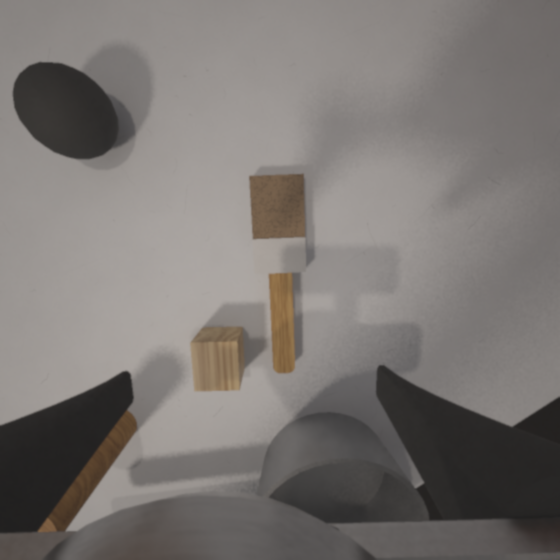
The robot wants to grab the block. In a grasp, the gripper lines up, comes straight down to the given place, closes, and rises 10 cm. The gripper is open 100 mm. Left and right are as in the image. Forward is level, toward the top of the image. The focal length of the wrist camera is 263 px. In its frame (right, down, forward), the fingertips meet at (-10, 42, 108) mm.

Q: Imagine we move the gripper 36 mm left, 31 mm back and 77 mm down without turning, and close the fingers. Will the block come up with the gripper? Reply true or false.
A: false
